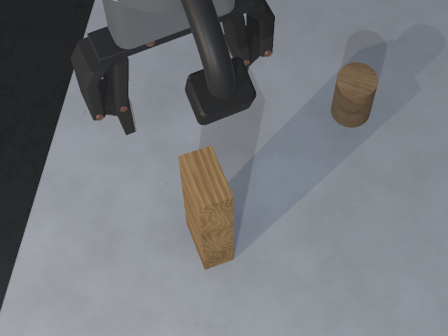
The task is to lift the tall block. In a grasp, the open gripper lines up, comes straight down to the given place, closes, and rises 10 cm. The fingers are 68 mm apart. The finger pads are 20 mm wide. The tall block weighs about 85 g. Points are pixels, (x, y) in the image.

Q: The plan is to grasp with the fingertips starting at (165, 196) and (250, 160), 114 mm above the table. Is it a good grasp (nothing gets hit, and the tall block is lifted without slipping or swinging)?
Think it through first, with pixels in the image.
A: Way in: clear.
The fingers overlap it by 5 mm from their tips.
Width at the pads: 27 mm
Once gripped, the pads press on it head-on.
Weight: about 85 g
Center of mass: (208, 211), 0 mm horizontally from the middle of where it's gripped
The pads can hold that.
Answer: Yes
